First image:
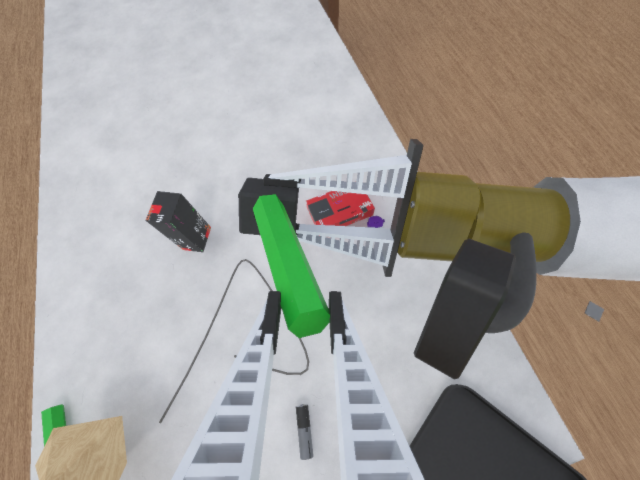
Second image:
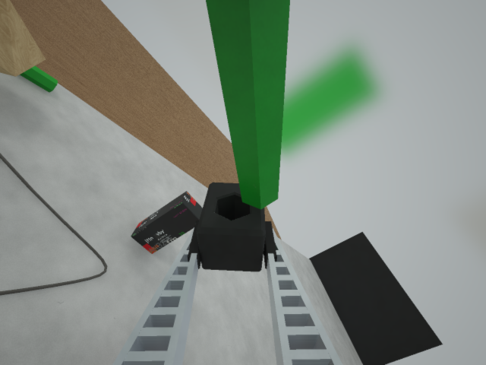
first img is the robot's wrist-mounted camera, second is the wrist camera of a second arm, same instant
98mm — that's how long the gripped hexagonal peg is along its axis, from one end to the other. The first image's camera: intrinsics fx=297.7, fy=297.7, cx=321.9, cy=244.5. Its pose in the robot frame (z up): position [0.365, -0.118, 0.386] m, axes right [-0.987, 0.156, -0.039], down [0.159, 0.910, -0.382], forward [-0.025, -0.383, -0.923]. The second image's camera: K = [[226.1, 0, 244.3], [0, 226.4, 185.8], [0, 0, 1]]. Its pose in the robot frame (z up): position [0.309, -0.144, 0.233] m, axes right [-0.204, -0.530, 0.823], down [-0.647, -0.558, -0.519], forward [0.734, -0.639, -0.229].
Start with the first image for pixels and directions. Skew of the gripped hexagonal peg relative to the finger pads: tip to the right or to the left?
left
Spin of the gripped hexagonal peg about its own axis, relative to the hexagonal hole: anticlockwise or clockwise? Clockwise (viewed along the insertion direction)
anticlockwise
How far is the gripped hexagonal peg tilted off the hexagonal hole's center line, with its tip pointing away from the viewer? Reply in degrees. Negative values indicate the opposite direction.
-2
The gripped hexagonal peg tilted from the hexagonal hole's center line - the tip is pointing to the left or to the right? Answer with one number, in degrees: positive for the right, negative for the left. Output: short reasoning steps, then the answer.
Tip at (268, 206)
50 mm back along its center line: (285, 253)
If it were straight, that would be at (256, 246)
The difference has a component of 29.9 px to the right
At about 1.85 px/mm, that's 29.9 / 1.85 = 16.2 mm
Its tail end leans asin(16.2 / 50) = 19° that way, so its tip points to the left
Final answer: -19
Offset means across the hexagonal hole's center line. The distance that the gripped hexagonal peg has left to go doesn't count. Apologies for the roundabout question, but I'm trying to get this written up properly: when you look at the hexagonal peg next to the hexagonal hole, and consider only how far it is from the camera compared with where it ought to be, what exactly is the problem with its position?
It's too close to the camera
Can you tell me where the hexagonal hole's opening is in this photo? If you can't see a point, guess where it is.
(269, 218)
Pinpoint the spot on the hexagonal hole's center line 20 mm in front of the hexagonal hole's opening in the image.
(266, 232)
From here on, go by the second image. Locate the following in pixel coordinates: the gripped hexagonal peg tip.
(259, 191)
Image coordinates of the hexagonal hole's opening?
(233, 205)
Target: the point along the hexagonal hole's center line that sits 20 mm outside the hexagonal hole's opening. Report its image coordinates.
(232, 174)
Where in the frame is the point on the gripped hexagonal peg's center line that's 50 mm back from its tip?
(254, 109)
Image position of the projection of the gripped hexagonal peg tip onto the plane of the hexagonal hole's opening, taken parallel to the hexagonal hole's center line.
(258, 205)
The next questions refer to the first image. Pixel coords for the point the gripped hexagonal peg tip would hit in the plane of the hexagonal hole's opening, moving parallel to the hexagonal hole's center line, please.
(270, 201)
